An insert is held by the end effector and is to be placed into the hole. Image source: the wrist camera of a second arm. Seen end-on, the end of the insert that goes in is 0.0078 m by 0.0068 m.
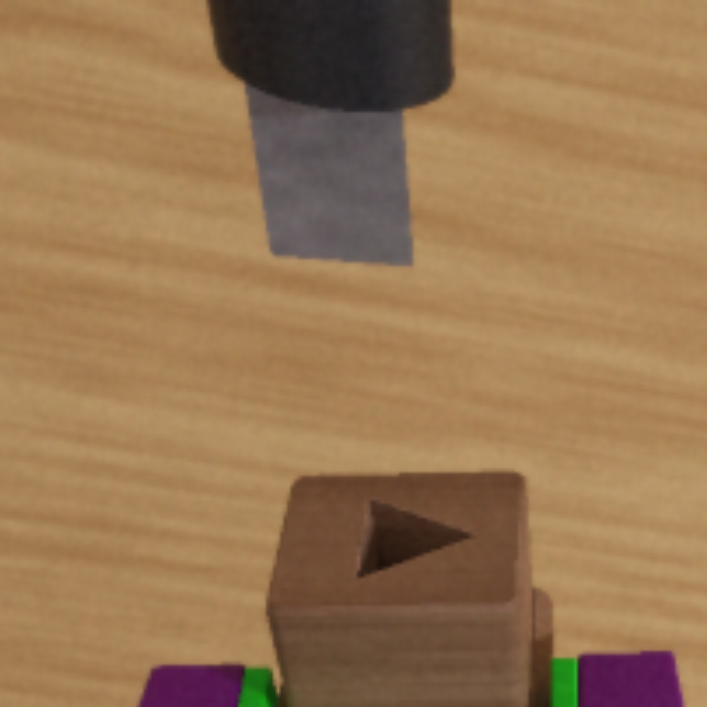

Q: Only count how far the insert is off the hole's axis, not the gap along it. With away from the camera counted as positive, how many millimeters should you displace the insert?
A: 4.0 mm
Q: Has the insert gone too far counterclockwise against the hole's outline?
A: No
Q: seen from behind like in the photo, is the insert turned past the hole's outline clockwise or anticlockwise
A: clockwise
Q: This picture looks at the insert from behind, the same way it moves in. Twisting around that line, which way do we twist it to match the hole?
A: Counterclockwise.
